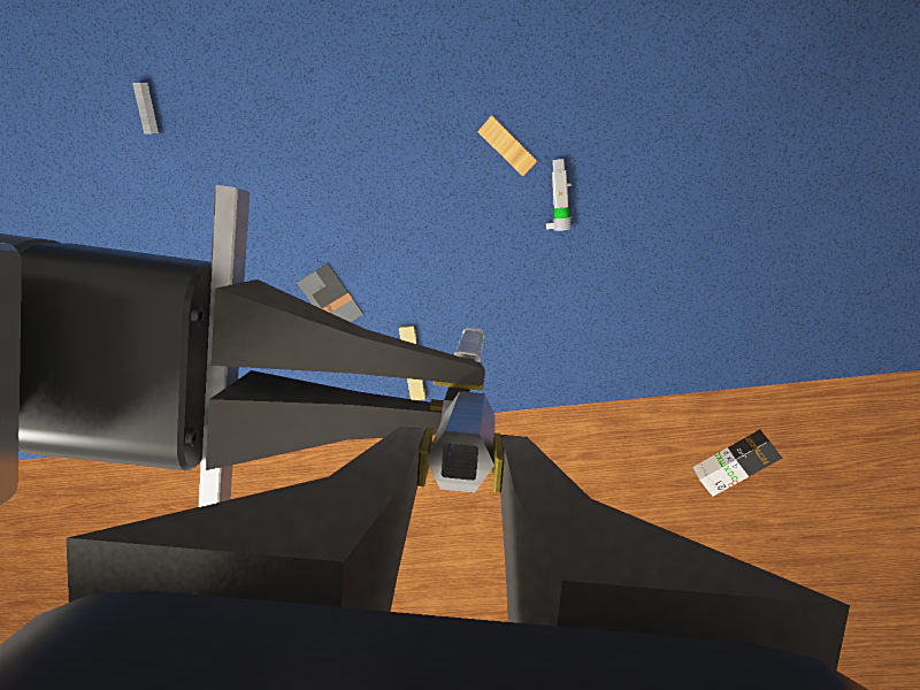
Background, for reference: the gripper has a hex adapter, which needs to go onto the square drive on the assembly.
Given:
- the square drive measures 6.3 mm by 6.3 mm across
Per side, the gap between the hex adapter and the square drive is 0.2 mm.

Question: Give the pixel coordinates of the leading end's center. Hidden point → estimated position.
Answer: [470, 413]
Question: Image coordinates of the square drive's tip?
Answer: [453, 412]
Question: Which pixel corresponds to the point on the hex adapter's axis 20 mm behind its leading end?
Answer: [466, 432]
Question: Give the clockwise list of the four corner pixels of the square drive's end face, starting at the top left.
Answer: [443, 399], [466, 403], [463, 425], [440, 422]
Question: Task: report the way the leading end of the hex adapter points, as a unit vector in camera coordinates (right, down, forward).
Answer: [0.07, -0.10, 0.99]
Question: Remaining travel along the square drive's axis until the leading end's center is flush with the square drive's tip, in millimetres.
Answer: 2.0 mm
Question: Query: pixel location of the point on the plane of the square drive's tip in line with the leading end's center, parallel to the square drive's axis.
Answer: [470, 411]
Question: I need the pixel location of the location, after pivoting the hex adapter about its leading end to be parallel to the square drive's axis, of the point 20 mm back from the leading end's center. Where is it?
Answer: [466, 439]
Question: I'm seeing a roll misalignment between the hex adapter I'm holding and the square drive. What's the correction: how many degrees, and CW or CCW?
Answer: 4° CW
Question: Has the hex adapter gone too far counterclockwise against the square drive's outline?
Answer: Yes
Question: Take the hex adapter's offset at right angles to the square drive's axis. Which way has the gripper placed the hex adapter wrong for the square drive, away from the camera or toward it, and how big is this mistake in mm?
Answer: Toward the camera, 1.4 mm.
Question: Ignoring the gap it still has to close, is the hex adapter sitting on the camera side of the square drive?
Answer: Yes
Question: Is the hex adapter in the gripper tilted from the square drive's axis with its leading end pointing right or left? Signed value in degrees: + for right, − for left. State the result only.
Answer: 1
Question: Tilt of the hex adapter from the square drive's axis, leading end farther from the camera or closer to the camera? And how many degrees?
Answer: 4° farther
